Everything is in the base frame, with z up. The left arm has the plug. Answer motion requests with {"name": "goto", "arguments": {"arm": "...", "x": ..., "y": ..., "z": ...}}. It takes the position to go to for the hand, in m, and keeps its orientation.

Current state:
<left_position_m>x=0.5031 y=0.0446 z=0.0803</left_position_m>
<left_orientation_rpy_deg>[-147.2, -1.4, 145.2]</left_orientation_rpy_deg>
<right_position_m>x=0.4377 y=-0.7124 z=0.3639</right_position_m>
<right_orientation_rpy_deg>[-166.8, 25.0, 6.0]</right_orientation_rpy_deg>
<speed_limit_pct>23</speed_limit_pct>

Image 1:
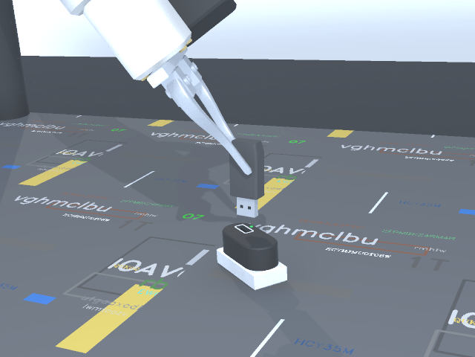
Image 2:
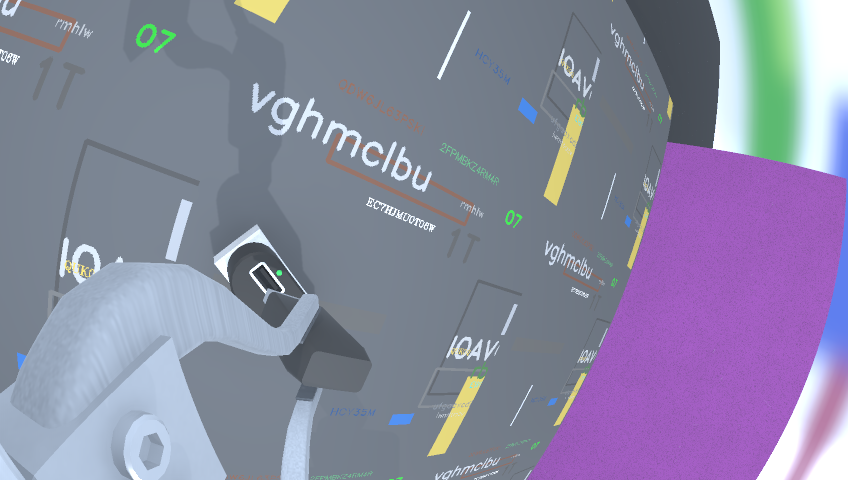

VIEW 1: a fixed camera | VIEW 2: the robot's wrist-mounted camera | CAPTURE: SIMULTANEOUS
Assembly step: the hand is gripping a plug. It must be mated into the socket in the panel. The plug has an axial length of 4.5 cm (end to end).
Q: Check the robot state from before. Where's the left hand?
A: x=0.5031 y=0.0446 z=0.0803
